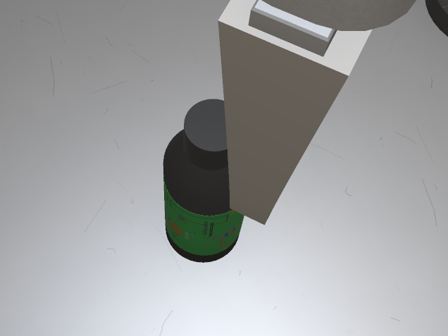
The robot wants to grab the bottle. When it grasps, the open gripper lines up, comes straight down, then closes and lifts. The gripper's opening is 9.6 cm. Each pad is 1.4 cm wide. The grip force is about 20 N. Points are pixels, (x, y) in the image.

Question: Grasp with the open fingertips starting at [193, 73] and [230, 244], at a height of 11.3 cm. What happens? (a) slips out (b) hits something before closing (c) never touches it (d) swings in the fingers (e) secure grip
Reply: e
